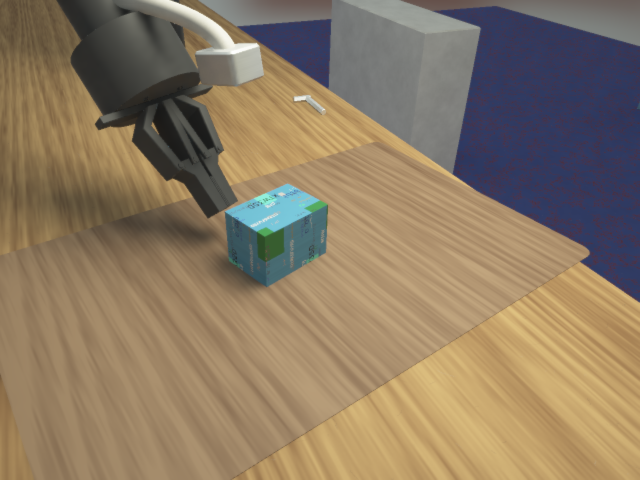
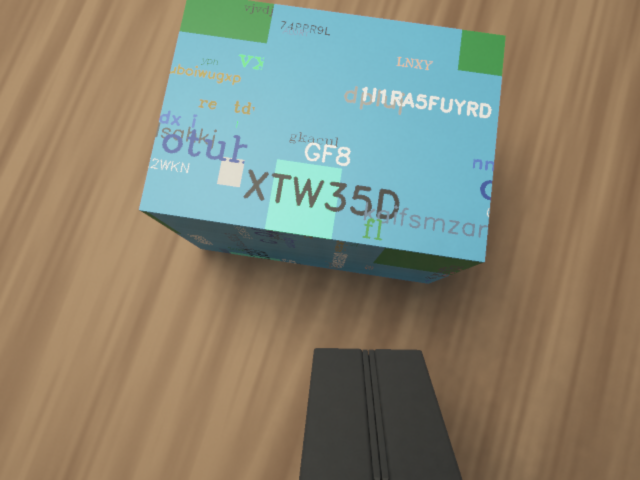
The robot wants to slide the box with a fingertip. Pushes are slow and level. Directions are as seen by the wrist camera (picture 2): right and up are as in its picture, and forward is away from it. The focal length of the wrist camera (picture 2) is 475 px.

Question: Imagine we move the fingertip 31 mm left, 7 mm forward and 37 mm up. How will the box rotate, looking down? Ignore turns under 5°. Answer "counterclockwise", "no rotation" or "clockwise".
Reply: clockwise
